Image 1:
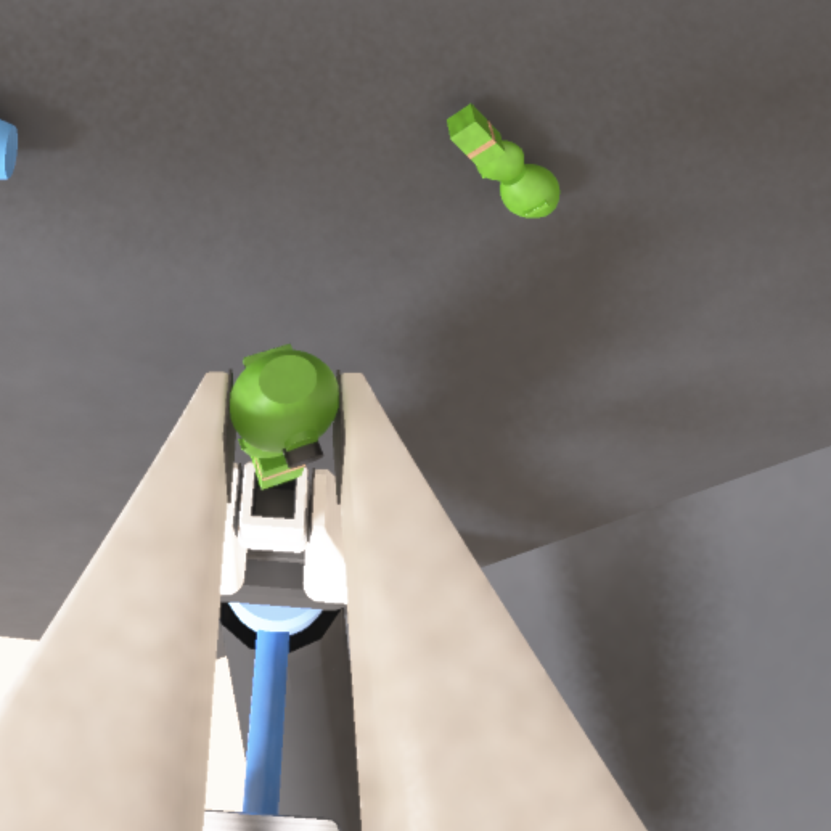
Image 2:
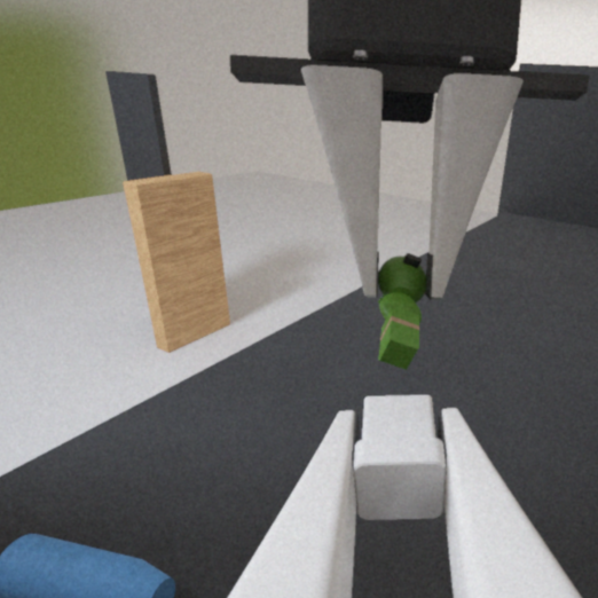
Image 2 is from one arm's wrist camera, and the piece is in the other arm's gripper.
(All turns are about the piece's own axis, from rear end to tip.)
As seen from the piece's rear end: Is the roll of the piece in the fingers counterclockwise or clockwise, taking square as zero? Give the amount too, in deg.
Counterclockwise, 19.7 deg
